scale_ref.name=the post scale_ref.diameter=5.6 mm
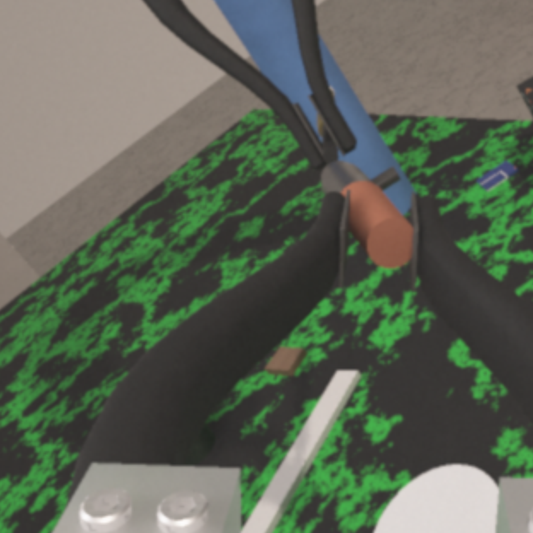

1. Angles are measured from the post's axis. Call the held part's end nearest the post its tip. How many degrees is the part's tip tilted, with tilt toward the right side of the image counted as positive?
-8°

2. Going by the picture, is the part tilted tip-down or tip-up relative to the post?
tip-down

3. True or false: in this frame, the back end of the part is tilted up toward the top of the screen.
True

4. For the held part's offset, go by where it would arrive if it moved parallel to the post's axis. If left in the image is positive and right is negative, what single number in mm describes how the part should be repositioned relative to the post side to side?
+2 mm
